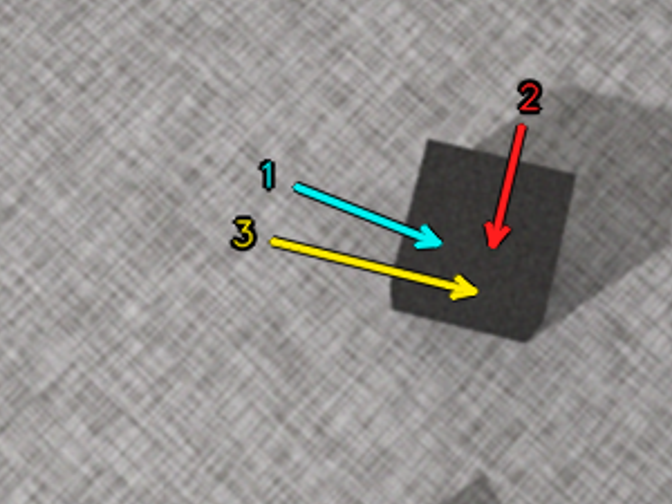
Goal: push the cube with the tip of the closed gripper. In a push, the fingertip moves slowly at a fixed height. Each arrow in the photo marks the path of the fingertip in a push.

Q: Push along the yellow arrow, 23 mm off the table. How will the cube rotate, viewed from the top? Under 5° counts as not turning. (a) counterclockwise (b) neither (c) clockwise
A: a
